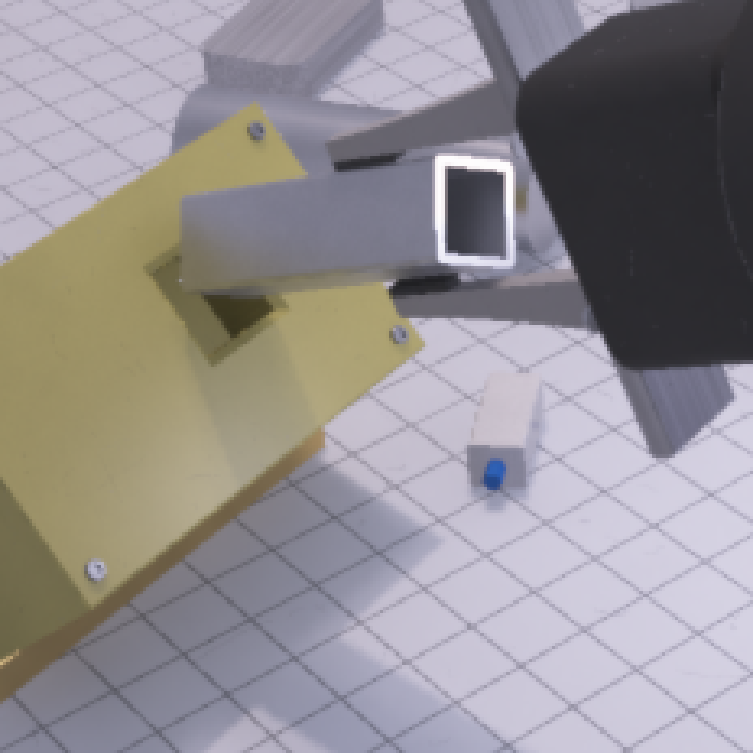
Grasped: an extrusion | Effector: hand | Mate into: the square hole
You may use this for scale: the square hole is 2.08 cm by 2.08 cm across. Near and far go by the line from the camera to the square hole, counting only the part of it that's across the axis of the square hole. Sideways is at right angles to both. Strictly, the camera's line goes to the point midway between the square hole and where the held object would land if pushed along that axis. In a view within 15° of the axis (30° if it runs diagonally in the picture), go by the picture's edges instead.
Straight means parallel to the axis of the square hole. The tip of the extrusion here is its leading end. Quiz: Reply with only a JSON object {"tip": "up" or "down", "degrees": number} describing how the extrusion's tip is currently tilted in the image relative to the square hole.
{"tip": "up", "degrees": 18}
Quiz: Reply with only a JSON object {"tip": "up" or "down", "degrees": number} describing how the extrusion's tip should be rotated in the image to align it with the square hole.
{"tip": "down", "degrees": 18}
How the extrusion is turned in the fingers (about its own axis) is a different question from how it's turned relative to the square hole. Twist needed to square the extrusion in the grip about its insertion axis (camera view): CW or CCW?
CCW
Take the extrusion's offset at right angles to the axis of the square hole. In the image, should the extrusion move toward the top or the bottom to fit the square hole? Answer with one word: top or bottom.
bottom
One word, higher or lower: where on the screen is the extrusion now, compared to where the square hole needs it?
higher
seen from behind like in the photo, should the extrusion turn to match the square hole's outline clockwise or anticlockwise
anticlockwise
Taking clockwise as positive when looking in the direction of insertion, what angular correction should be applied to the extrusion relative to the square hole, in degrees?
-30°
